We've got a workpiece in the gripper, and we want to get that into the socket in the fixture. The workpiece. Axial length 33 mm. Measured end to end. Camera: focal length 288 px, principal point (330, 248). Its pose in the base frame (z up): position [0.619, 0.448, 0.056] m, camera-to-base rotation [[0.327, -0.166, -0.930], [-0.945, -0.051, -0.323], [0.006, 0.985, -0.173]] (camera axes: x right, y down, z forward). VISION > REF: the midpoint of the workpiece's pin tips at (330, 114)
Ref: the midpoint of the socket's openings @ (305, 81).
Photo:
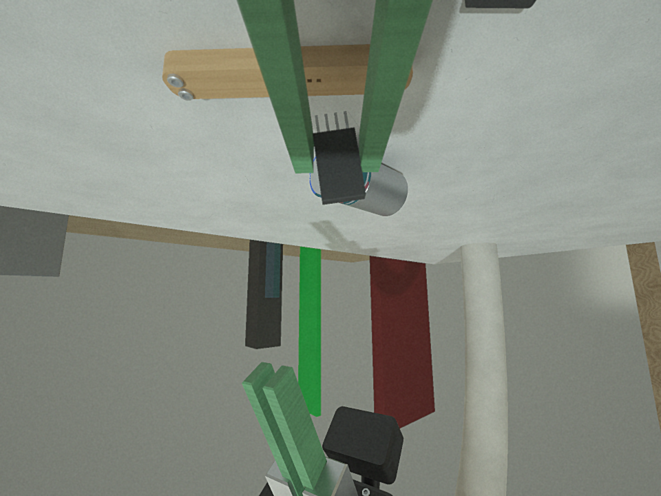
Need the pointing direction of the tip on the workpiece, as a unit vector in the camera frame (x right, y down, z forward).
[-0.14, -0.98, 0.17]
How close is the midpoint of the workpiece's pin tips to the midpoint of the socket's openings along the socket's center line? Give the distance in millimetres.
16.7 mm
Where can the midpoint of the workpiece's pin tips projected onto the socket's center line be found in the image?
(304, 120)
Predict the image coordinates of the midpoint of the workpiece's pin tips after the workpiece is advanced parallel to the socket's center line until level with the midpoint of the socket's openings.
(330, 73)
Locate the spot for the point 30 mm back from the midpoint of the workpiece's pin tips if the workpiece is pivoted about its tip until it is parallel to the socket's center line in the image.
(331, 193)
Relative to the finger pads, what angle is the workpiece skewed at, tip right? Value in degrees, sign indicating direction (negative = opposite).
-8
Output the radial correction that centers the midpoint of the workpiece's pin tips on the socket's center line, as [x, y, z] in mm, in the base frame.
[-6.8, 7.9, 0.0]
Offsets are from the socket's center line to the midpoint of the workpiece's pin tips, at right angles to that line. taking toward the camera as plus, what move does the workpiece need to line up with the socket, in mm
-4.3 mm
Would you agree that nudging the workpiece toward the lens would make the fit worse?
Yes
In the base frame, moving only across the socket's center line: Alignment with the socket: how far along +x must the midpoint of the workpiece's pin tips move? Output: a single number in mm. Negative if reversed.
-6.8
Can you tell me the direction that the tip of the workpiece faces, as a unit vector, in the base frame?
[-0.04, 0.12, -0.99]
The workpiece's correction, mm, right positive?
-9.5 mm
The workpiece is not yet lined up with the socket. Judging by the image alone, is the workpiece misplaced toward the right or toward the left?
Toward the right
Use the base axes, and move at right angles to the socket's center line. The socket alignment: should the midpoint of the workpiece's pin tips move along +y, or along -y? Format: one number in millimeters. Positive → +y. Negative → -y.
7.9
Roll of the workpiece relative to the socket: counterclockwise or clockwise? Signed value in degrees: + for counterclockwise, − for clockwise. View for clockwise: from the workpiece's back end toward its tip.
0
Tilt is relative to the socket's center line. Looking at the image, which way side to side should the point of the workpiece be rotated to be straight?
Right
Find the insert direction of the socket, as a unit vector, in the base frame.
[0.00, 0.00, -1.00]
